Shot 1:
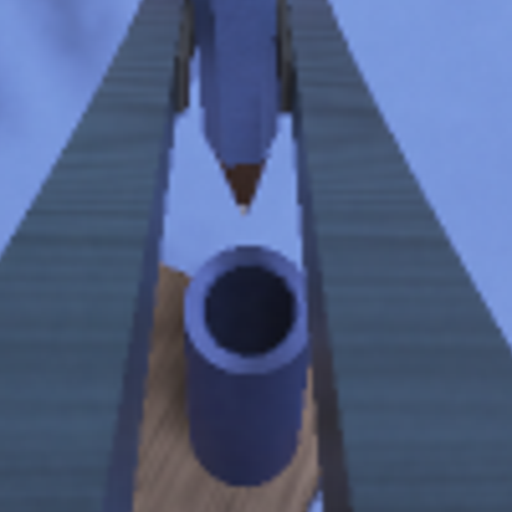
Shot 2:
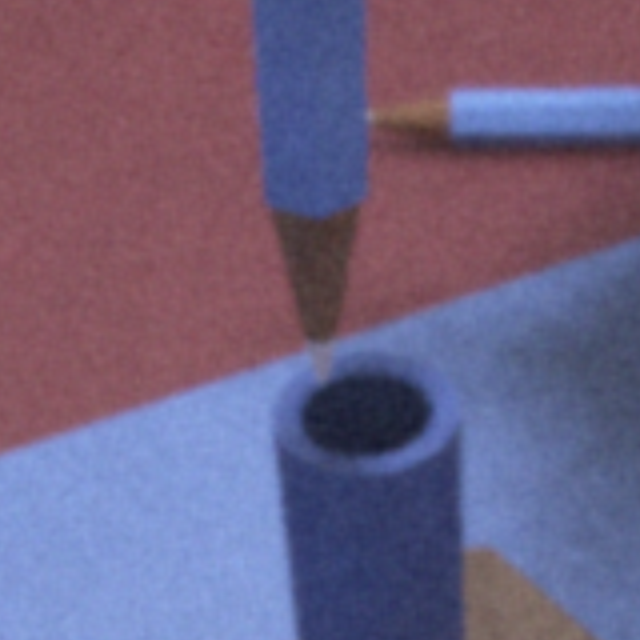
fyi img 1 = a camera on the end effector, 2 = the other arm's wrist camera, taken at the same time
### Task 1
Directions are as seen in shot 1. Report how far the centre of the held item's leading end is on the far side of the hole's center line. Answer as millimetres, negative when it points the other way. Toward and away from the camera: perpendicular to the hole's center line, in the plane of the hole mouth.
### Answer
8.9
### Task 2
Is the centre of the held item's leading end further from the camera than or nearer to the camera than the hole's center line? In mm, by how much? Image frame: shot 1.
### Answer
8.9 mm further
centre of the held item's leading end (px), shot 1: [245, 213]
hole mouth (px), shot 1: [249, 307]
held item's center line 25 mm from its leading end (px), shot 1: [240, 121]
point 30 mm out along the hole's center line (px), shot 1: [253, 205]
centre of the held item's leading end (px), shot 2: [322, 378]
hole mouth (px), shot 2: [365, 410]
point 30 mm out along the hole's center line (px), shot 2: [347, 160]
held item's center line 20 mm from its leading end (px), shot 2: [315, 201]
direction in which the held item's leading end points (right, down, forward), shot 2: [0.05, 0.78, 0.63]
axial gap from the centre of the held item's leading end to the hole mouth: 11.2 mm
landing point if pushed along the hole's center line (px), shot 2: [329, 466]
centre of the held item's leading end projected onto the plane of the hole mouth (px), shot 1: [243, 250]
